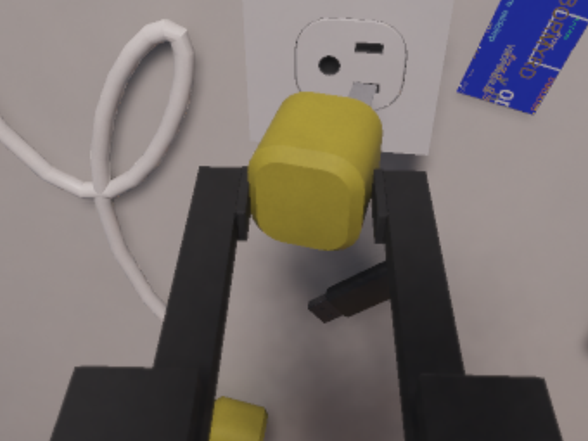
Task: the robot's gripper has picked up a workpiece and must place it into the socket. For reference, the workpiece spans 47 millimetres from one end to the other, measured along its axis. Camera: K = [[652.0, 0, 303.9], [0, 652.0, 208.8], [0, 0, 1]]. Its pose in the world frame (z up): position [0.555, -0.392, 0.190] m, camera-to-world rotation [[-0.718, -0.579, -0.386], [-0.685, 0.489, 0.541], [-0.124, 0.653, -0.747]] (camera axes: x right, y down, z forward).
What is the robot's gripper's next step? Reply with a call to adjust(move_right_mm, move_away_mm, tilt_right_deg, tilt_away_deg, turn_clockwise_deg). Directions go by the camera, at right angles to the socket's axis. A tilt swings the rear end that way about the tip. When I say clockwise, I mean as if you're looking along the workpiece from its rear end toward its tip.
adjust(-0.3, -4.6, 8, 0, 0)

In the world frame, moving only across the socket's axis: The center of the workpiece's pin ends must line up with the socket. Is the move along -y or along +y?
-y

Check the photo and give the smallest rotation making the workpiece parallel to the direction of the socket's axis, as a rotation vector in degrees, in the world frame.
[5, -6, 0]

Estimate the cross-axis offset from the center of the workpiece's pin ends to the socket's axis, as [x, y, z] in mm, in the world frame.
[3.1, -3.3, 0.0]
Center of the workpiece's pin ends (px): (345, 102)
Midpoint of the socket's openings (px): (349, 67)
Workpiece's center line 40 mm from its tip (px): (309, 190)
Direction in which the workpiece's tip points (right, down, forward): [0.26, -0.63, 0.73]
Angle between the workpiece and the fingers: 13.8 degrees
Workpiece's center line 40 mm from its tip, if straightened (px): (332, 194)
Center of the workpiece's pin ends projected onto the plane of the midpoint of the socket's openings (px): (348, 81)
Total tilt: 7.9 degrees
